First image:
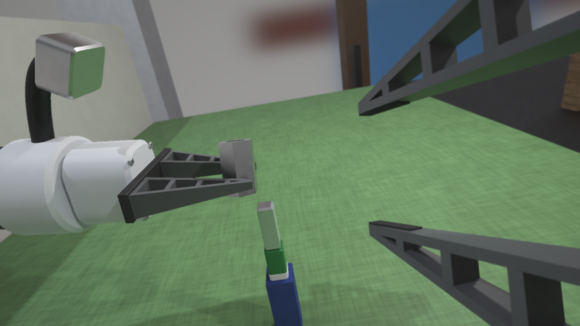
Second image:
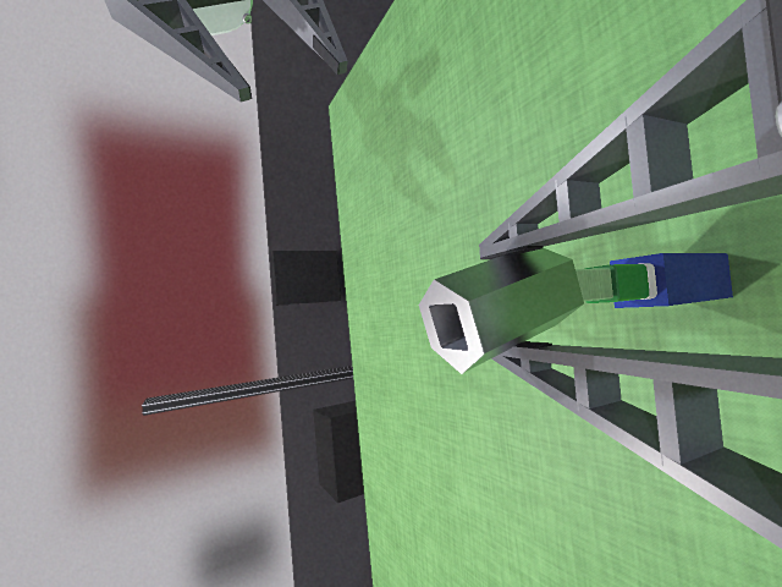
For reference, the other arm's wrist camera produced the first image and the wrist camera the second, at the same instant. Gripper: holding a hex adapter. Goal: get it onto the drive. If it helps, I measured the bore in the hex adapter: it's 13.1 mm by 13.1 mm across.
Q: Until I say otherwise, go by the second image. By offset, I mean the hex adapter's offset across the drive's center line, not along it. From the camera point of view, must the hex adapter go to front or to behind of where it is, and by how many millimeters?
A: To behind, 15 mm
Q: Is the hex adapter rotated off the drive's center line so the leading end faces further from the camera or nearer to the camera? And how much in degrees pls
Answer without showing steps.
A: nearer, 2°
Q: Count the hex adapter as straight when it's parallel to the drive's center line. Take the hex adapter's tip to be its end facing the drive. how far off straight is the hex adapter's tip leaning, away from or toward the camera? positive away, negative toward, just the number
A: -2°
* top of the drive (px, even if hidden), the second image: (535, 288)
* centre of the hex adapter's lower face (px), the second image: (546, 284)
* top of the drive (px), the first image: (264, 204)
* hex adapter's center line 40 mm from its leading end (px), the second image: (450, 326)
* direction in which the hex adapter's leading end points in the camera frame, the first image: [0.10, 0.98, 0.15]
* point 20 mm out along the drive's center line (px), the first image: (260, 182)
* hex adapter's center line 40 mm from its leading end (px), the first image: (235, 141)
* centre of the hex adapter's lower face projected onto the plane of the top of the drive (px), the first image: (245, 207)
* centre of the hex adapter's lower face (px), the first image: (242, 192)
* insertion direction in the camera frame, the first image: [0.15, 0.91, 0.39]
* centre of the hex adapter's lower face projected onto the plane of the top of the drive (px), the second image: (572, 283)
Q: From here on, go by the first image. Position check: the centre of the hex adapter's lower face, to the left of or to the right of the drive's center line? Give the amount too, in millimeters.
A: left, 15 mm
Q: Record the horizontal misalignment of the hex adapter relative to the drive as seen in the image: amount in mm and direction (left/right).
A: 15 mm left
